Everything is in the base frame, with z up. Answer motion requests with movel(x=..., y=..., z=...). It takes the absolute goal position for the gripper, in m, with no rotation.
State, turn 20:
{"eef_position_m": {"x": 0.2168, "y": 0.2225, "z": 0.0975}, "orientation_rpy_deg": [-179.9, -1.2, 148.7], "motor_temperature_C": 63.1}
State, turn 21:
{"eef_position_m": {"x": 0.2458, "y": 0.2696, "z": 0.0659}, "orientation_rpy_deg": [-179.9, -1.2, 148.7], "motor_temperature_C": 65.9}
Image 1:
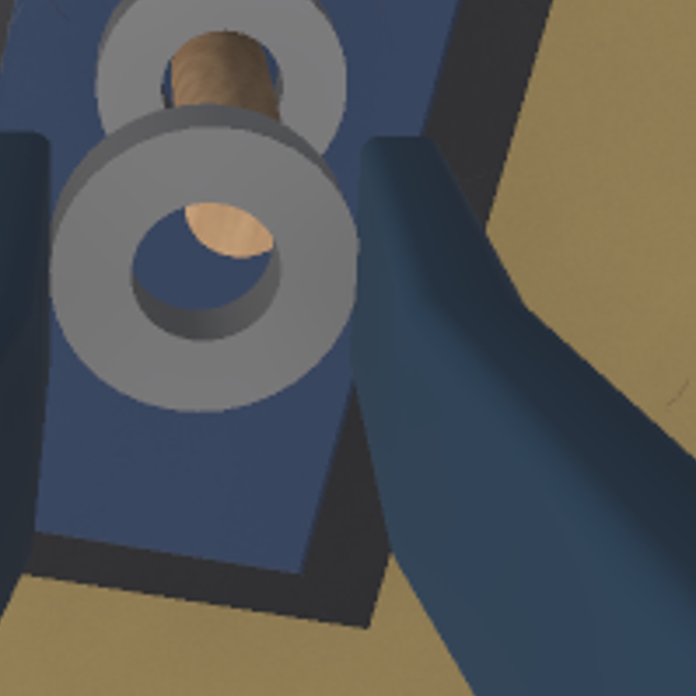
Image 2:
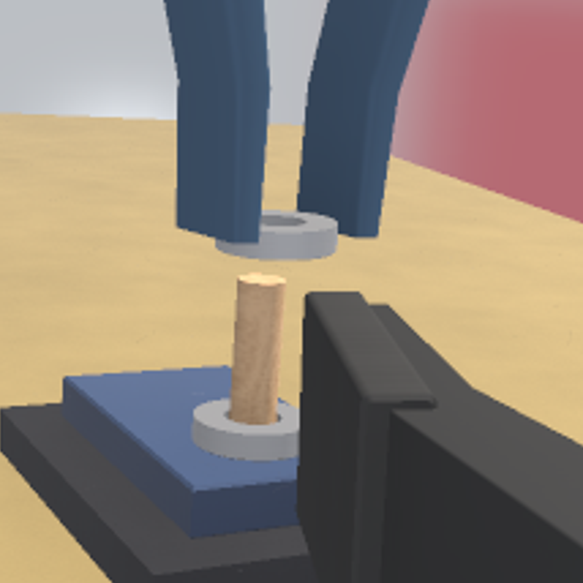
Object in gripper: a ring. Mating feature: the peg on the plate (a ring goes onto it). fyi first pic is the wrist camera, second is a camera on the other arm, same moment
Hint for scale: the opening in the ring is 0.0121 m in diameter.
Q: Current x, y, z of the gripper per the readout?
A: {"x": 0.2458, "y": 0.2696, "z": 0.0659}
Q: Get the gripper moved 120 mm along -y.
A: movel(x=0.2458, y=0.1496, z=0.0659)
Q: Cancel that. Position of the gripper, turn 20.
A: {"x": 0.2168, "y": 0.2225, "z": 0.0975}
